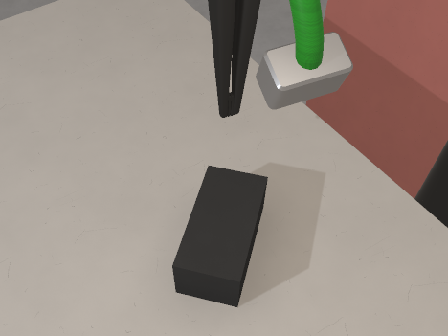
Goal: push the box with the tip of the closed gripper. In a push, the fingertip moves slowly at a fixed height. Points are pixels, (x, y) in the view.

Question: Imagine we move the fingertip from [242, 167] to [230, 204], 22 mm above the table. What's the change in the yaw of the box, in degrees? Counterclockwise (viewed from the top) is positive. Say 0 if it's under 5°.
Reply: 0

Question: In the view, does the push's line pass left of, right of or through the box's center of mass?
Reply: Through it

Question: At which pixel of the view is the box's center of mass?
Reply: [222, 233]

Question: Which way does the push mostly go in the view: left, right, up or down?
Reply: down
